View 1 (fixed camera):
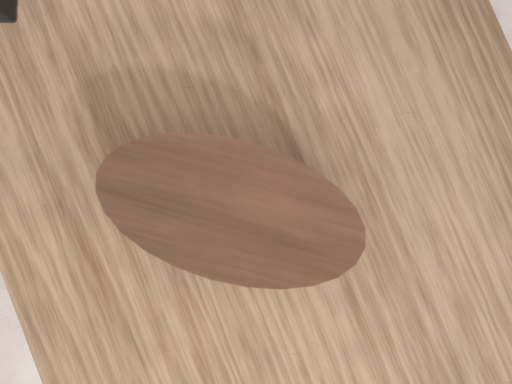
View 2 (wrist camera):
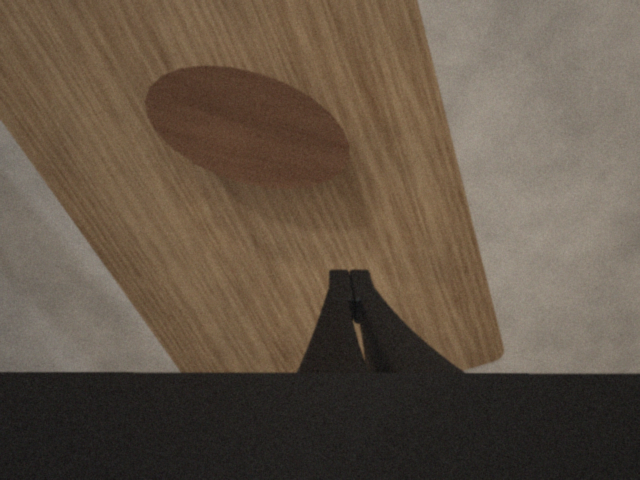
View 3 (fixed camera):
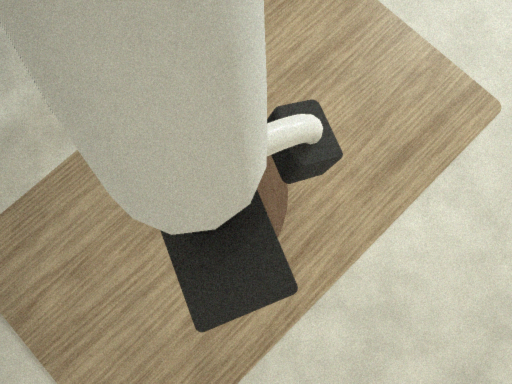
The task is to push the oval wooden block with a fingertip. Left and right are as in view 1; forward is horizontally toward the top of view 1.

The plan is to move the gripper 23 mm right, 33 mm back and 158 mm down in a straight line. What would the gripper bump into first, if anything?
The oval wooden block
